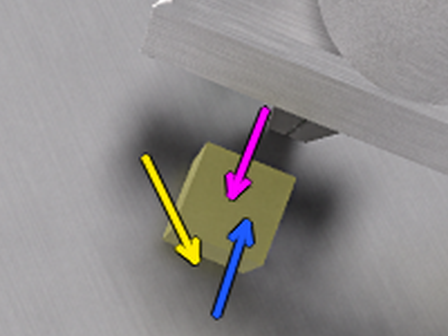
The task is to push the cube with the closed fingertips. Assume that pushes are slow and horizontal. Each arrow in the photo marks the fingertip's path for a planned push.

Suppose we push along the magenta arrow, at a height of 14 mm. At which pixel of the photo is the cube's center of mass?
(226, 210)

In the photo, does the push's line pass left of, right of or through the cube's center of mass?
Through it

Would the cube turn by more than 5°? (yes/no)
no
